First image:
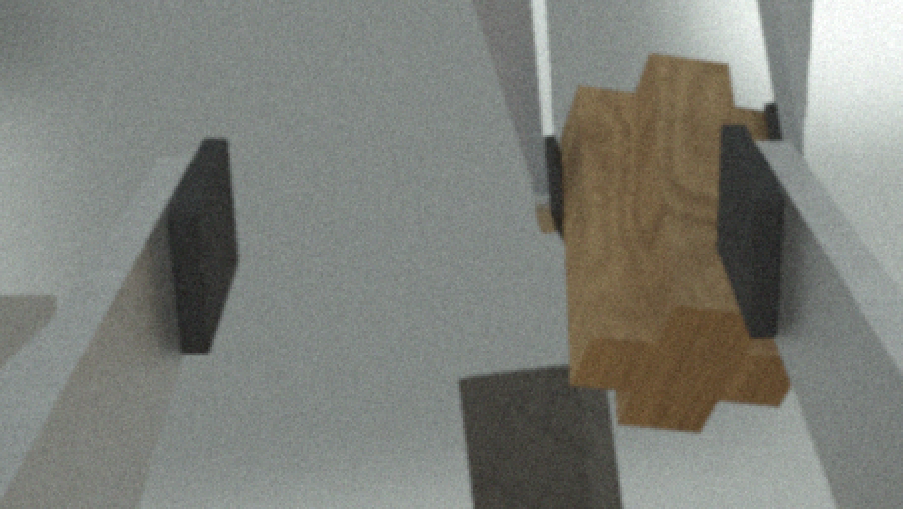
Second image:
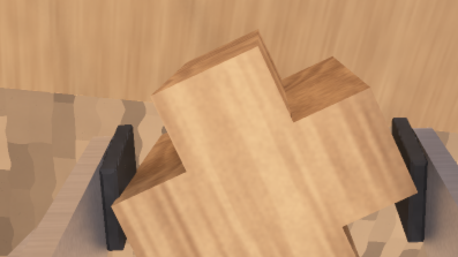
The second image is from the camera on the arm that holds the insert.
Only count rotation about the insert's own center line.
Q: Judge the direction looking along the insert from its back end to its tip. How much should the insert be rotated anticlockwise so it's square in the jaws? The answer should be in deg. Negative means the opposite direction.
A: -23
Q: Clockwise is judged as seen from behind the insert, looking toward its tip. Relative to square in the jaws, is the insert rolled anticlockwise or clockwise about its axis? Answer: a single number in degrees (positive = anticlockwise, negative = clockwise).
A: 23
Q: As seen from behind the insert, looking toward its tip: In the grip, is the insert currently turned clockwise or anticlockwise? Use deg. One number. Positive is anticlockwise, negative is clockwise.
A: 23
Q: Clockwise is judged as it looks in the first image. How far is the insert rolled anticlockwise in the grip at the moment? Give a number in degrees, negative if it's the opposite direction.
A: -23
